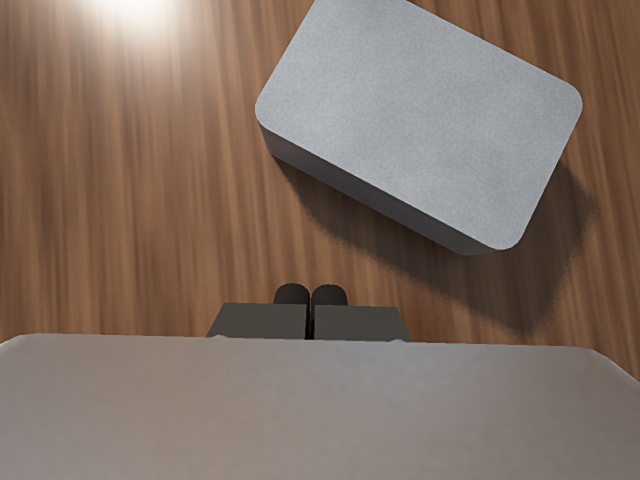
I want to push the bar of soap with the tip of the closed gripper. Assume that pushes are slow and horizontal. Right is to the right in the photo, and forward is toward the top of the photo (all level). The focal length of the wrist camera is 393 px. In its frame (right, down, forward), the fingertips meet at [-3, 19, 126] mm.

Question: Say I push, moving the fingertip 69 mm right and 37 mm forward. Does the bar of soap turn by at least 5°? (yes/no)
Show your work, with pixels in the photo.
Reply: The push goes from [310, 297] to [518, 187].
In the photo, it goes mostly right.
The center of mass is at [409, 123]. Projected to the push's height, it's at [404, 131].
The push's line passes below the center of mass.
Pushing right, below the center of mass, turns it counterclockwise.
Answer: yes

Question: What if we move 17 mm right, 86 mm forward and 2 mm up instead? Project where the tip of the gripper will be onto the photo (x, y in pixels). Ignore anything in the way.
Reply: [362, 43]

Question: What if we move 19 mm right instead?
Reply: [370, 297]

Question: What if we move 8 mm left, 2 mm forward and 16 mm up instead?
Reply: [283, 294]

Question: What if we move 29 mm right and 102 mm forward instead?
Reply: [395, 2]

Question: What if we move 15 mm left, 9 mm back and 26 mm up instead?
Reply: [250, 336]

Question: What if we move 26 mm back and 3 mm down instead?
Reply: [310, 378]
